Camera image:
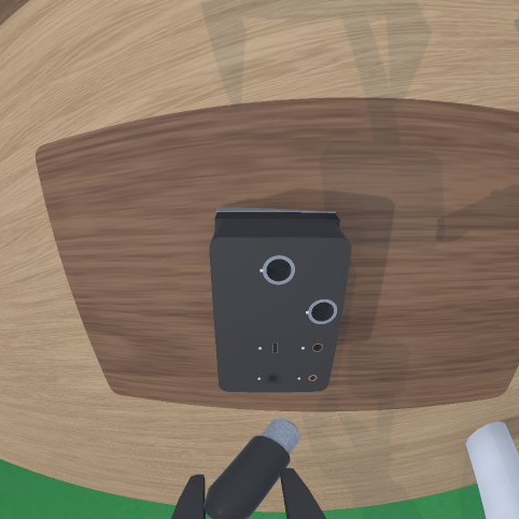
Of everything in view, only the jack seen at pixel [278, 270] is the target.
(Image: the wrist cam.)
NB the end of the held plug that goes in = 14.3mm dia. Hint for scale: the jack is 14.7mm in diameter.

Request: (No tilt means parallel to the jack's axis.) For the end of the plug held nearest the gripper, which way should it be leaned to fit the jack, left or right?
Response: right

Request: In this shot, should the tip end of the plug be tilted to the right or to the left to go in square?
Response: It should be tilted to the left.

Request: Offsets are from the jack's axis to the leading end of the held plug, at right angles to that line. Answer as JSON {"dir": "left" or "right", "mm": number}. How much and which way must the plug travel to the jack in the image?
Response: {"dir": "right", "mm": 3.4}

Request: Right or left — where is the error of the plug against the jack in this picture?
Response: Left

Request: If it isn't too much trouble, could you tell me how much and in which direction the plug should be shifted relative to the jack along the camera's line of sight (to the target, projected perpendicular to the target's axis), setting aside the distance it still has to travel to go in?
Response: 28.0 mm toward the camera

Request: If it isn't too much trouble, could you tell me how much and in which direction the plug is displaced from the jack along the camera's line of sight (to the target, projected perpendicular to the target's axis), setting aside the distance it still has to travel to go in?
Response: 28.0 mm away from the camera

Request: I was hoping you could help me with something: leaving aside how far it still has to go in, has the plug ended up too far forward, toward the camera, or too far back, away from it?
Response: back
